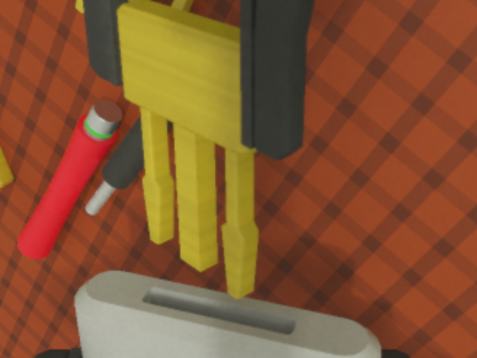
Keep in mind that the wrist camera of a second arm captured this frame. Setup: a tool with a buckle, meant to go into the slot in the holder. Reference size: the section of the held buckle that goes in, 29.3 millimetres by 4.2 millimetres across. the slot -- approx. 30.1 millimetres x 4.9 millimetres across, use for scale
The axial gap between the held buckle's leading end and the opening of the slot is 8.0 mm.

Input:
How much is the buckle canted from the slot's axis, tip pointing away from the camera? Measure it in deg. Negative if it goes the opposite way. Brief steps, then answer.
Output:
If it were straight, the buckle would be seen about 54° from end-on
It's seen about 55° from end-on
Its tail end leans 55 - 54 = 1° farther from the camera, so its tip points closer to the camera
Answer: -1

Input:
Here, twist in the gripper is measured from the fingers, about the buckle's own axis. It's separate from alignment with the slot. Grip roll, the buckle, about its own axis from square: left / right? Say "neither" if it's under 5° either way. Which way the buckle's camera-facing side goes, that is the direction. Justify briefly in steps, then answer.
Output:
Across its tip, its midline runs from (190, 267) to (207, 258)
Square in the fingers, that would run from (190, 267) to (207, 258)
So it's rolled about 0°
Answer: neither

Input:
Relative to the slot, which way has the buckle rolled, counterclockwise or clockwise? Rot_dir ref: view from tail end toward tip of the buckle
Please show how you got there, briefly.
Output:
Across its tip, its midline runs from (190, 267) to (207, 258)
Matched to the slot, that would run from (195, 269) to (203, 256)
So it's rolled about 29° clockwise
Answer: clockwise

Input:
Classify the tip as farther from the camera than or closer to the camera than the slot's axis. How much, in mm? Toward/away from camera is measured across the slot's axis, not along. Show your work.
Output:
Tip at (199, 262), slot at (218, 309)
Gap along the axis ≈ 8.0 mm
Pushed straight in, it lands at (200, 296)
Its miss has a component of 14.3 px farther from the camera
Scale that way ≈ 3.37 px/mm
Offset = 14.3 / 3.37 = 4.2 mm
Answer: farther, 4.2 mm

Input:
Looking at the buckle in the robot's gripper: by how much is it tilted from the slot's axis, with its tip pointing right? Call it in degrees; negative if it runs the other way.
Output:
0
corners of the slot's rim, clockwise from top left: (151, 286), (298, 318), (291, 335), (140, 301)
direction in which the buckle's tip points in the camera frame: [0.01, 0.89, 0.46]
